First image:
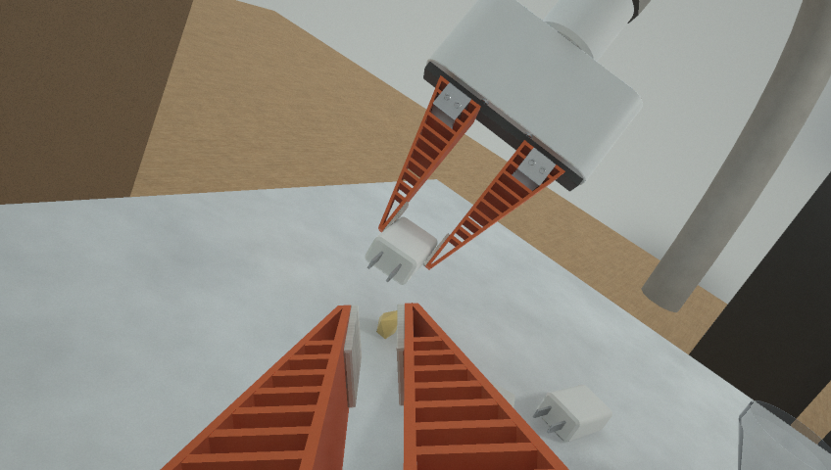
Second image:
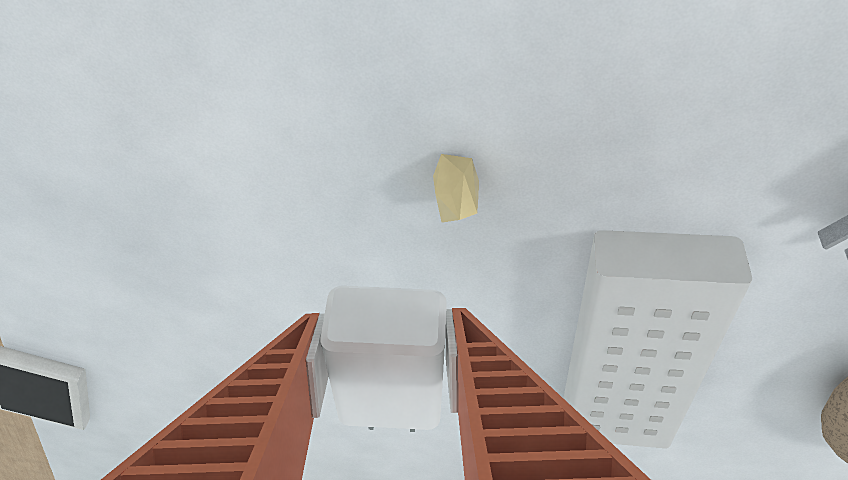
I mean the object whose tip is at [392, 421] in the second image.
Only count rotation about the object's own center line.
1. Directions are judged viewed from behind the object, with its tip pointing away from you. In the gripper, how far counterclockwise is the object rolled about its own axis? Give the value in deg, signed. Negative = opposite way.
-5

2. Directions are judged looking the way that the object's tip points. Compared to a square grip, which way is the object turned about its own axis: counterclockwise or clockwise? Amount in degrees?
clockwise, 5°

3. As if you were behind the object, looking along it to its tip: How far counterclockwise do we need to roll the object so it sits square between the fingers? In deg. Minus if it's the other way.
5
